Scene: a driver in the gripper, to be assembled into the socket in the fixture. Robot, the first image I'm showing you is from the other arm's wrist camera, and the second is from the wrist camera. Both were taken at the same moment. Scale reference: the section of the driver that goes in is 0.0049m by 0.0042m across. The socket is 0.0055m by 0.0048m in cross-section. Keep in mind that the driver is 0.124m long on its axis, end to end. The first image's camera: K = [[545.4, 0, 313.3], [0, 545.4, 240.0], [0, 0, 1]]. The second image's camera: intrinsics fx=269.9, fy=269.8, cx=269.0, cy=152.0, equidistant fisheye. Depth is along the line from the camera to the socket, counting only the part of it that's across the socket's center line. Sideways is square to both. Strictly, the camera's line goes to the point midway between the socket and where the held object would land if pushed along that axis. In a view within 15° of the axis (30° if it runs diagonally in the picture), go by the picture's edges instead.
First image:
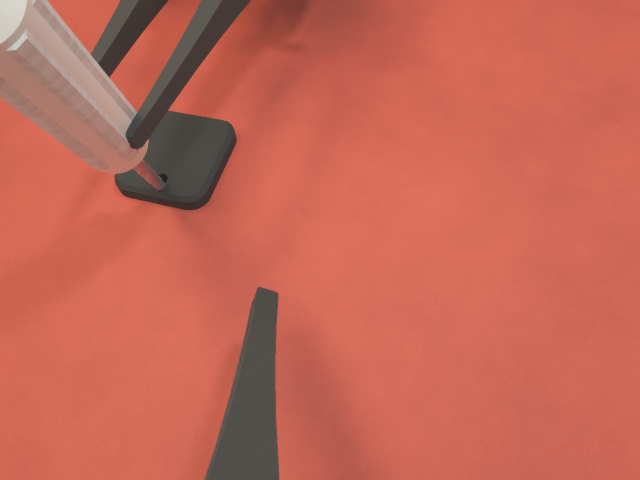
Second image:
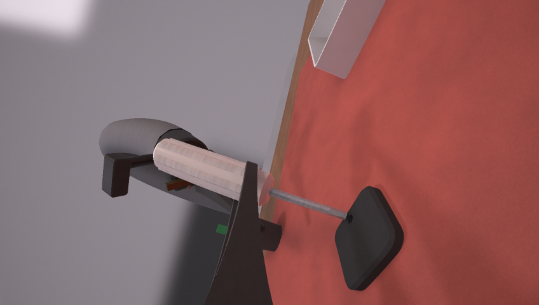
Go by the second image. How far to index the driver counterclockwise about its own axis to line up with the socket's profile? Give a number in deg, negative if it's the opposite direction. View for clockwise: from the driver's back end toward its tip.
0
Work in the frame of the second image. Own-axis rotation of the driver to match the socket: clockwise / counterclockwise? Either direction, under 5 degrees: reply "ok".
ok
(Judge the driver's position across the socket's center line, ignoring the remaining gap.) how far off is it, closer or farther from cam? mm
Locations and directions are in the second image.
farther, 3.7 mm
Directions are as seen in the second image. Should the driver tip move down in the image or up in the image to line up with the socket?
down
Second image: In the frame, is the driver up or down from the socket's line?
It's up from the line in the frame.
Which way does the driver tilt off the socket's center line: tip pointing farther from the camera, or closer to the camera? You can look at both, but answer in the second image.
closer
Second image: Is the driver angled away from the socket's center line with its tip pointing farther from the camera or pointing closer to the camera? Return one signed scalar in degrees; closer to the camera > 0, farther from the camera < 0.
21
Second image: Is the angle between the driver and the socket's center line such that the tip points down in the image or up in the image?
down
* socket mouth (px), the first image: (161, 178)
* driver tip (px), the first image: (160, 185)
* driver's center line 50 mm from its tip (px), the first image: (114, 141)
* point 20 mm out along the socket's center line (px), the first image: (144, 146)
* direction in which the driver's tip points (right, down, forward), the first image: [0.01, 0.17, 0.98]
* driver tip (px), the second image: (346, 216)
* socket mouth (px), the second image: (350, 219)
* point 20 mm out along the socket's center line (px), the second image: (318, 210)
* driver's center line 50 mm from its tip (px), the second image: (262, 189)
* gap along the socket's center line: 0.8 mm
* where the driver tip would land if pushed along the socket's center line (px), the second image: (347, 216)
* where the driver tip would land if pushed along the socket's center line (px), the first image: (160, 186)
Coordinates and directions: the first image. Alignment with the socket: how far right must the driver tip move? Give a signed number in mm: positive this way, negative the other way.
1.8
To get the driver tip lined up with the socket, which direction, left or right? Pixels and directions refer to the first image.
right
